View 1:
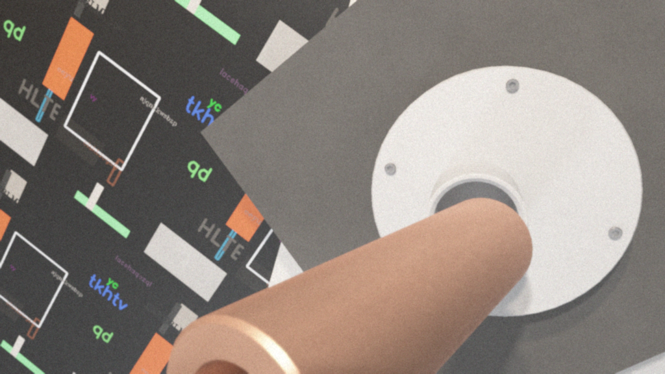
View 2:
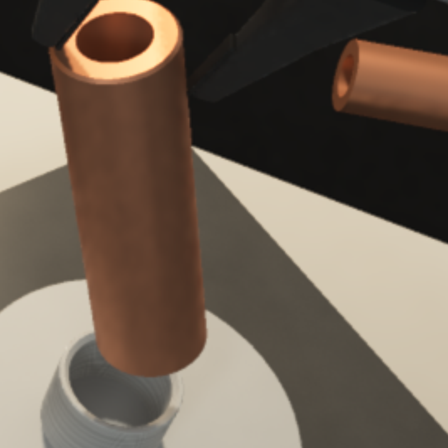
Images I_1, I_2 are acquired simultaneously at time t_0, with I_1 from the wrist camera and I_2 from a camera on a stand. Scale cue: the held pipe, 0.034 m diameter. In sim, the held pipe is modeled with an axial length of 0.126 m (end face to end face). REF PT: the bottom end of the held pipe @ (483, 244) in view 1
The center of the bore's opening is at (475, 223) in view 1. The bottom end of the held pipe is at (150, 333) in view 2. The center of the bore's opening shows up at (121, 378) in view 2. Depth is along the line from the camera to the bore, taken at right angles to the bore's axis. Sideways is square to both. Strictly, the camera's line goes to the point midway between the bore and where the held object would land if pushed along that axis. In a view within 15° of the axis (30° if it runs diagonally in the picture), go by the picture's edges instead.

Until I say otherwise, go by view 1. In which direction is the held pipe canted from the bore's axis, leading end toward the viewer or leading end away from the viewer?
Away
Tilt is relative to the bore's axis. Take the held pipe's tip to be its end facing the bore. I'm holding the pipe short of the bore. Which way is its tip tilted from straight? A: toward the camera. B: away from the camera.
B
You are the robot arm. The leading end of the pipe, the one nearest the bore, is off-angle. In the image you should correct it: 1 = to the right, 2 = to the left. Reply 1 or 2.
2
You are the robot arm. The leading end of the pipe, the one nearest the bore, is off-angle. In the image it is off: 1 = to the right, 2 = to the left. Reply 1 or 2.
1
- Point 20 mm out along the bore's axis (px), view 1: (476, 239)
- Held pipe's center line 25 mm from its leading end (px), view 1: (458, 262)
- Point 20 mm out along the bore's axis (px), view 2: (137, 346)
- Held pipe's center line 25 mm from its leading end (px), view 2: (144, 283)
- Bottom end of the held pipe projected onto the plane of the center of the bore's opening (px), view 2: (128, 377)
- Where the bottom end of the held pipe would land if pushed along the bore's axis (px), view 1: (481, 222)
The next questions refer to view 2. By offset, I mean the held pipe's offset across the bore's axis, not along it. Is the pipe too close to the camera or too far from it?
Too far
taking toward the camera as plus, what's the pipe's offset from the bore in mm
-1.4 mm
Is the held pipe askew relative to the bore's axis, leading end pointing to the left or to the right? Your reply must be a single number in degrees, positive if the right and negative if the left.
19
